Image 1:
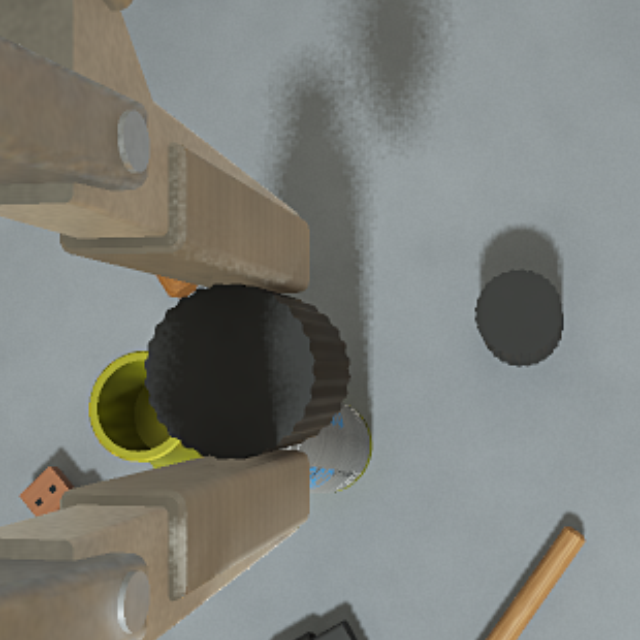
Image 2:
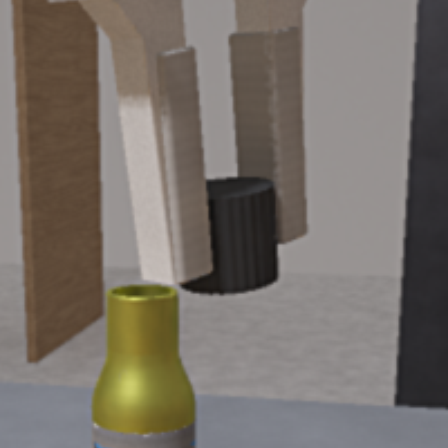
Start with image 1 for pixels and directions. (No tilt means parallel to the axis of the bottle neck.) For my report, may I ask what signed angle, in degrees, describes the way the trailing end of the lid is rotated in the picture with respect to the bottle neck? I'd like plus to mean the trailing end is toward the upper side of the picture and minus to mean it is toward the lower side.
-7°
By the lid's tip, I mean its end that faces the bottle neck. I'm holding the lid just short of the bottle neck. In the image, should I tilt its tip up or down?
Down
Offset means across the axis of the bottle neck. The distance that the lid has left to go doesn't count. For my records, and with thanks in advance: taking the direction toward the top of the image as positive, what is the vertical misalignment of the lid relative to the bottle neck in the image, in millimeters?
+11 mm
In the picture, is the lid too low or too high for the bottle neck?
It's too high in the picture.
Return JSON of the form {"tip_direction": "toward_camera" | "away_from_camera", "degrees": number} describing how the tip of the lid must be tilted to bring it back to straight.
{"tip_direction": "toward_camera", "degrees": 3}
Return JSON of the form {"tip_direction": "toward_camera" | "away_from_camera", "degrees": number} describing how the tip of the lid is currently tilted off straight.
{"tip_direction": "away_from_camera", "degrees": 3}
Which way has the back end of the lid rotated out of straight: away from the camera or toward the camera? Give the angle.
Toward the camera, 3°
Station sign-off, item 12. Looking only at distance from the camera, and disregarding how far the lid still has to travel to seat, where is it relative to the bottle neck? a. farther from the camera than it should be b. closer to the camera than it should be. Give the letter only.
b
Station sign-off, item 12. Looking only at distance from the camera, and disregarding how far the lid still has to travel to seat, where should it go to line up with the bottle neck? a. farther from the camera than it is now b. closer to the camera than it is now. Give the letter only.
a
